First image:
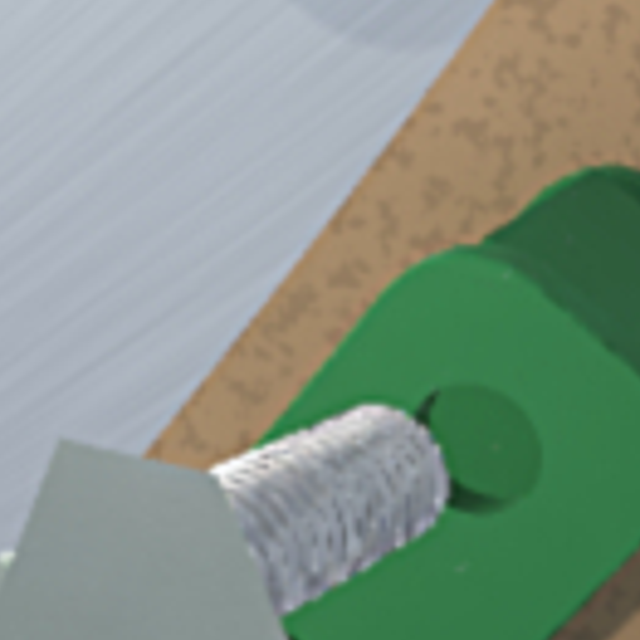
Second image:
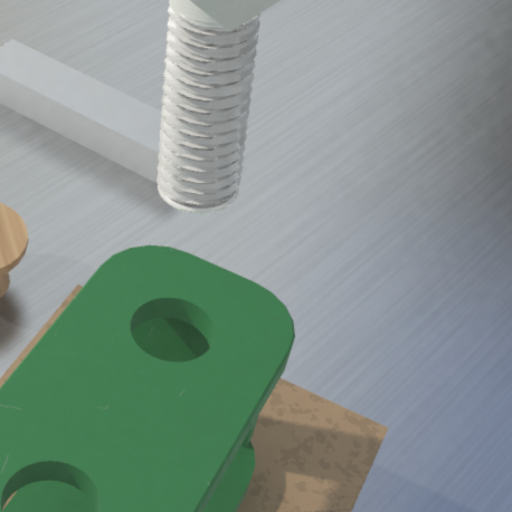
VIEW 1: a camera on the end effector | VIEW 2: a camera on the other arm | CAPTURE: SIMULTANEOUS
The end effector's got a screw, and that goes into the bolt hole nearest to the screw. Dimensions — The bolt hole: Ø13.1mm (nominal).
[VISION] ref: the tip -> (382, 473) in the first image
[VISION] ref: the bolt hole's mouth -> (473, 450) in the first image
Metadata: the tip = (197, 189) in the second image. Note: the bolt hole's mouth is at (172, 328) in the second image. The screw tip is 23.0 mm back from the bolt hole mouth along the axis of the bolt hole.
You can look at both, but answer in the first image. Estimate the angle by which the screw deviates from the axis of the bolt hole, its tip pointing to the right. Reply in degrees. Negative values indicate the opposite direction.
3.2
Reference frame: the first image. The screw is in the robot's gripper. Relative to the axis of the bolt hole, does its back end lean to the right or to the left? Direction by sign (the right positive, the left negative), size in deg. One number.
-3.2
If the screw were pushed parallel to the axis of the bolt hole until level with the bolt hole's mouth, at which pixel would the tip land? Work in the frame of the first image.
(494, 388)
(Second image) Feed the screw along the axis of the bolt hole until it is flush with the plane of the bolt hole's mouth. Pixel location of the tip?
(177, 298)
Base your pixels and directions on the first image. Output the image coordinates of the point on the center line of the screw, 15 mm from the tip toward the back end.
(281, 525)
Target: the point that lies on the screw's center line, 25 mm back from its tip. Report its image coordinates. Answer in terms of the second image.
(212, 36)
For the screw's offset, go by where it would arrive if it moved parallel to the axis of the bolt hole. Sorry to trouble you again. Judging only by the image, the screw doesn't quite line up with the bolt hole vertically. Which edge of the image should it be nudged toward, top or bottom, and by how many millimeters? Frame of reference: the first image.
Bottom, 6.4 mm
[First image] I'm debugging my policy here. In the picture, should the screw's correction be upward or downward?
Downward
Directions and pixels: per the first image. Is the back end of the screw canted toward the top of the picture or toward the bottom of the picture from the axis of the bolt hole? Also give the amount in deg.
Up, 3.7°
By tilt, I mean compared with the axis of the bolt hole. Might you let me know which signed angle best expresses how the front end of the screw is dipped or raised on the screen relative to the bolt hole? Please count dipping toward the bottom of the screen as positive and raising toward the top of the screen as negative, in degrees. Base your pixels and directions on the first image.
+3.7°
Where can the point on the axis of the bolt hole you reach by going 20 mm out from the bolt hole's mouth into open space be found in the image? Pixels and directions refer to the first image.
(376, 527)
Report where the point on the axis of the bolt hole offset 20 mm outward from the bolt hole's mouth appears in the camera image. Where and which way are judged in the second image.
(190, 235)
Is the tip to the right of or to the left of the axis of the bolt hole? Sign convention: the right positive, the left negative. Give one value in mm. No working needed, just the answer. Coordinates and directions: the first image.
1.9
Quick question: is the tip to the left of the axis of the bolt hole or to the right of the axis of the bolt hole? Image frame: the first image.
Right
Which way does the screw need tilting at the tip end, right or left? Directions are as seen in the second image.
Left
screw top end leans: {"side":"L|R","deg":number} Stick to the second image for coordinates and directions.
{"side":"L","deg":4.2}
